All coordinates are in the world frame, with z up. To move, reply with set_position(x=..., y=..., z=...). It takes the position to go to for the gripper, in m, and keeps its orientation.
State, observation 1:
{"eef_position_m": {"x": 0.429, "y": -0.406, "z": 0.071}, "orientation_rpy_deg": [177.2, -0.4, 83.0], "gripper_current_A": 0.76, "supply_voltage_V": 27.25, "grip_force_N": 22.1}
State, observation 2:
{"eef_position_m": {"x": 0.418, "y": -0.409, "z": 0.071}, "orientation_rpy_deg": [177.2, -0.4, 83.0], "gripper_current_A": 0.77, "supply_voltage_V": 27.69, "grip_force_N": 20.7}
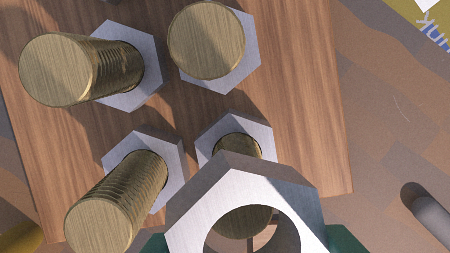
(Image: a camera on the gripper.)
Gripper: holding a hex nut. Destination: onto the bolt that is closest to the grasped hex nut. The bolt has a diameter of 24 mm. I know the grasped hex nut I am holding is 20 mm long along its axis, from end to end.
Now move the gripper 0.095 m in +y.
set_position(x=0.418, y=-0.314, z=0.071)
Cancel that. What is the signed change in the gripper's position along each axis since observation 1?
{"x": -0.011, "y": -0.003, "z": 0.000}
